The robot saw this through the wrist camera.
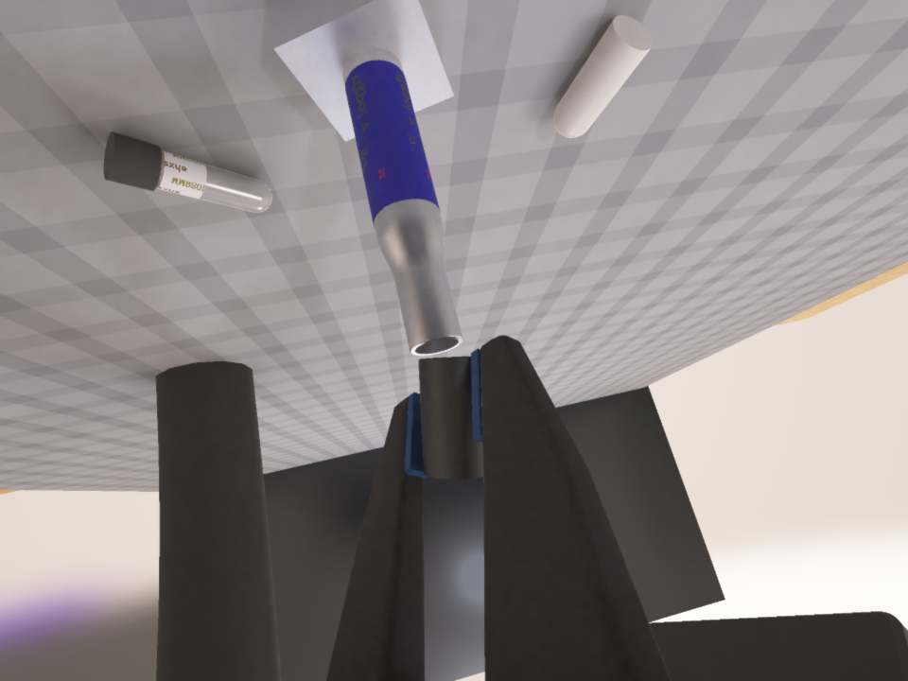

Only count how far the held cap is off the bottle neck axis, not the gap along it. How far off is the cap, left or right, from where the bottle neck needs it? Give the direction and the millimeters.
3.3 mm right
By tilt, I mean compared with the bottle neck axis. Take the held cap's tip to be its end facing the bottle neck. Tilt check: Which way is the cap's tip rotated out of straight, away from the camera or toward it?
The tip is rotated 14° toward the camera.
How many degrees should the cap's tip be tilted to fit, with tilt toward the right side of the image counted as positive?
-11°
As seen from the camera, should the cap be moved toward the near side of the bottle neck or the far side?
far
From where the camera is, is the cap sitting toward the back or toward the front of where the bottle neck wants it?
front
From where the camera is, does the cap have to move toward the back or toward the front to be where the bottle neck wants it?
back
